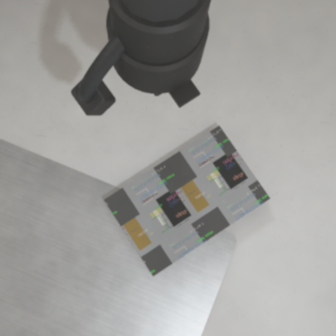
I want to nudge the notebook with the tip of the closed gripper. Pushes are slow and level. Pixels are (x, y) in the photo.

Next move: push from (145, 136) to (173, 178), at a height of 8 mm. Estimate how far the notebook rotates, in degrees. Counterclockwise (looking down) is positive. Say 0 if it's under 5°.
0

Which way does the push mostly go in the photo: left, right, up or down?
down
